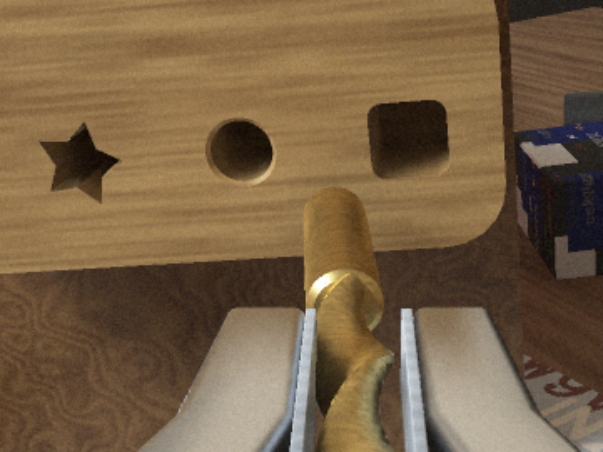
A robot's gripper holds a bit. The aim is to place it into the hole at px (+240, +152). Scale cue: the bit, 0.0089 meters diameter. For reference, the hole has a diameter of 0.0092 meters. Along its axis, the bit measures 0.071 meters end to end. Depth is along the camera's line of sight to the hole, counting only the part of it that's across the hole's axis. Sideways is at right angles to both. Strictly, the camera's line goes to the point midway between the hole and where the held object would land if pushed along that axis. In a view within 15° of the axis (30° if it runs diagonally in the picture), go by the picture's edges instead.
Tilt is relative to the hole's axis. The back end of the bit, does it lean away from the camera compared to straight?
No
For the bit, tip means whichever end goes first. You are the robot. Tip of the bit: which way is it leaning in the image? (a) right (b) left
b
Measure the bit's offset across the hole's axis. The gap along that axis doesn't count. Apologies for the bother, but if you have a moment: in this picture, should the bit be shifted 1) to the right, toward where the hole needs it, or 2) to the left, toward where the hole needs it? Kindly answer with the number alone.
2
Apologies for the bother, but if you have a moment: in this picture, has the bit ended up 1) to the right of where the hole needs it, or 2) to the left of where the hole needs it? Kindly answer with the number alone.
1
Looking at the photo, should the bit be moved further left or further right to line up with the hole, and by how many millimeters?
Further left, 16 mm
